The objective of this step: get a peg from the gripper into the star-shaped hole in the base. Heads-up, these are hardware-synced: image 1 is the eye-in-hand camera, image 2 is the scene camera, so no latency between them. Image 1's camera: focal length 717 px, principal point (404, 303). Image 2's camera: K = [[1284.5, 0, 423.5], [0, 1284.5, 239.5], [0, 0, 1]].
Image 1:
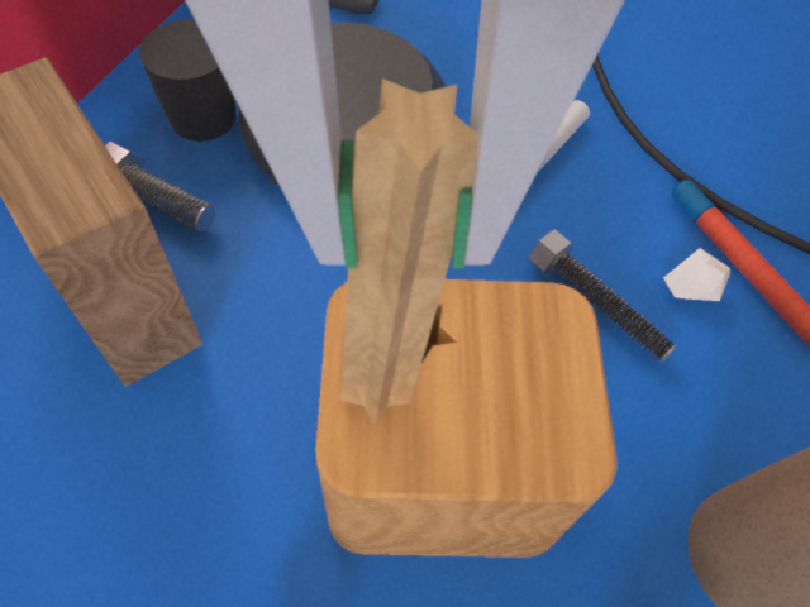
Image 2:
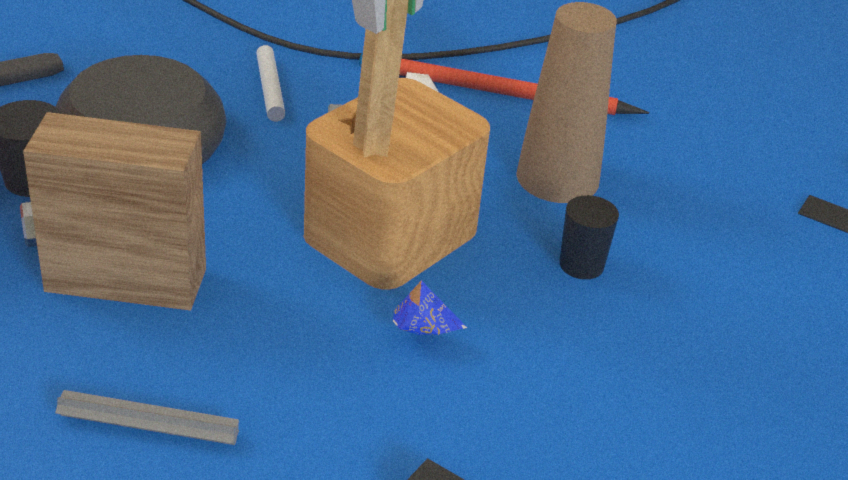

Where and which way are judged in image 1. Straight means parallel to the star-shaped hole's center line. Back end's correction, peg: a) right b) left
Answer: b
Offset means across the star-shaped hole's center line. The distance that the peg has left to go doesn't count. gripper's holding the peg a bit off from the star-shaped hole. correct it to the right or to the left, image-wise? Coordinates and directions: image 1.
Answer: to the right
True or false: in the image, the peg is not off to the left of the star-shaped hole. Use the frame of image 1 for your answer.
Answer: False
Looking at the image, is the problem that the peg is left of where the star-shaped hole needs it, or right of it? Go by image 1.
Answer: It's left of it.
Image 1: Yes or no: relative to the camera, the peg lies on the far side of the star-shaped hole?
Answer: No
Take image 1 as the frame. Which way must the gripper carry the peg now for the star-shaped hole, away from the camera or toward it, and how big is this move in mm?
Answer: Away from the camera, 16.3 mm.
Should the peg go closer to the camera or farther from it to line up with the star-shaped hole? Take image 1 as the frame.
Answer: Farther
